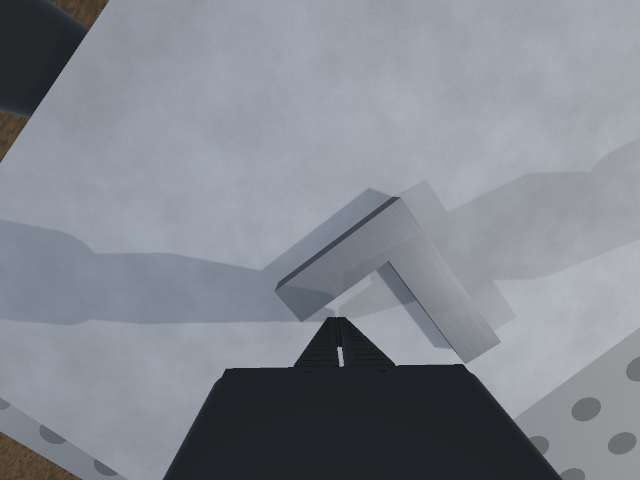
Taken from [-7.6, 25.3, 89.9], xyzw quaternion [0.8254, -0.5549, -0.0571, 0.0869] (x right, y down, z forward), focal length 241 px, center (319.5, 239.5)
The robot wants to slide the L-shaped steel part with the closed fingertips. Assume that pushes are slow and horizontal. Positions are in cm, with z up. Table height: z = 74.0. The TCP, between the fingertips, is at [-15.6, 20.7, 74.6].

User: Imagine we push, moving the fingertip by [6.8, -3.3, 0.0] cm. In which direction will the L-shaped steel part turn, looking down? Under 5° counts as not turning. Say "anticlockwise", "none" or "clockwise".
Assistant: none

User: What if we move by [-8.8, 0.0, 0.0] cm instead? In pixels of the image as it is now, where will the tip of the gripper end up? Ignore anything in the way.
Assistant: [291, 419]
